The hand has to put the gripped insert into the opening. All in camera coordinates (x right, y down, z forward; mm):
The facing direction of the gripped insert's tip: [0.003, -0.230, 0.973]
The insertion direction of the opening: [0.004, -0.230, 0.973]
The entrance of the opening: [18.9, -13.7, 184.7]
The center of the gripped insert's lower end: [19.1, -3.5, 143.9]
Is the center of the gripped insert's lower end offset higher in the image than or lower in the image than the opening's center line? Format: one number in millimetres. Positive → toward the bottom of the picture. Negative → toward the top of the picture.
0.6
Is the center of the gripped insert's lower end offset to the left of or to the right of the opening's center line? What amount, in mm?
right, 0.4 mm
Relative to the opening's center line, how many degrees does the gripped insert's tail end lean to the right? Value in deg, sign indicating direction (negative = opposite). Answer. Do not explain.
0
